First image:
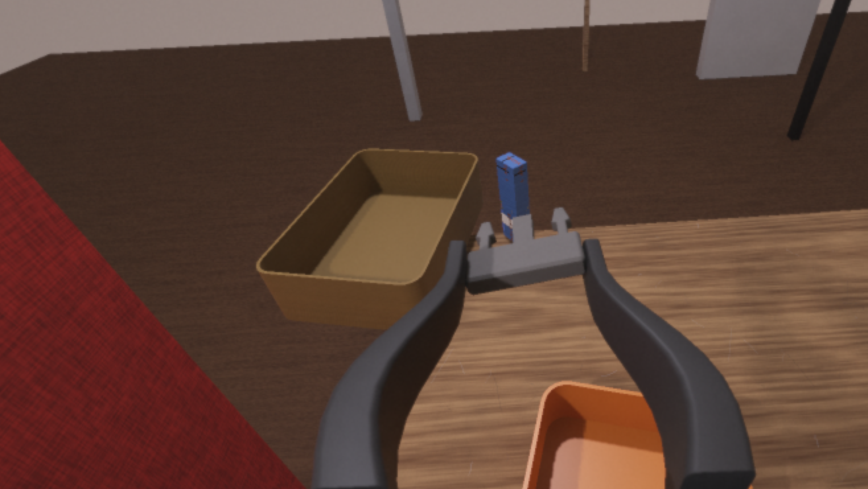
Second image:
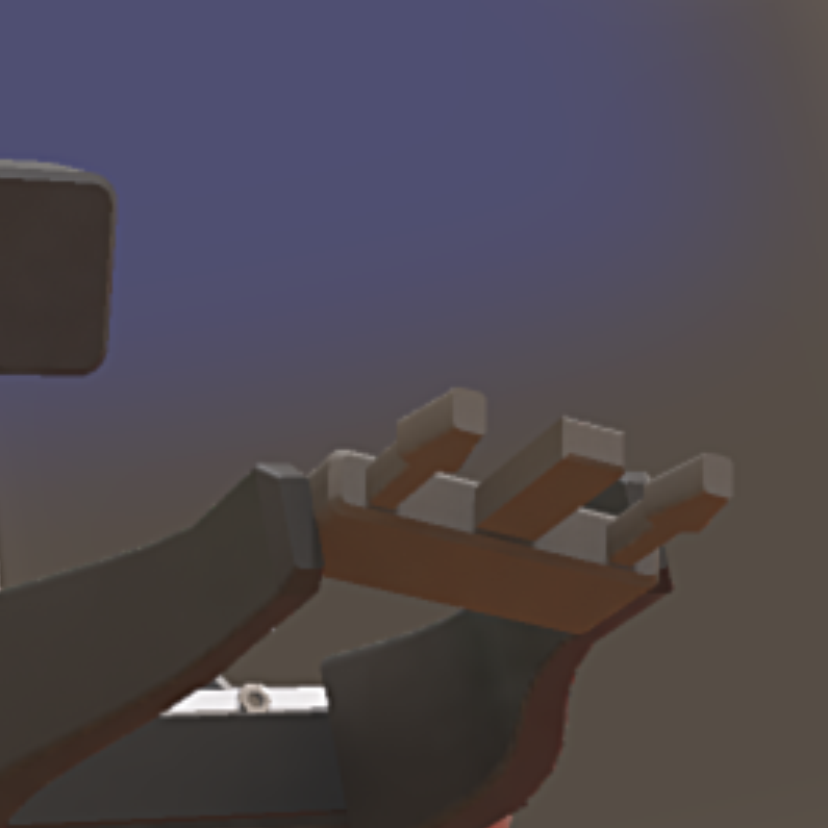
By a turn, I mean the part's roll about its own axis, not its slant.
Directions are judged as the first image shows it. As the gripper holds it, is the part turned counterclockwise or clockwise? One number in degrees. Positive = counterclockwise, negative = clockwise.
+13
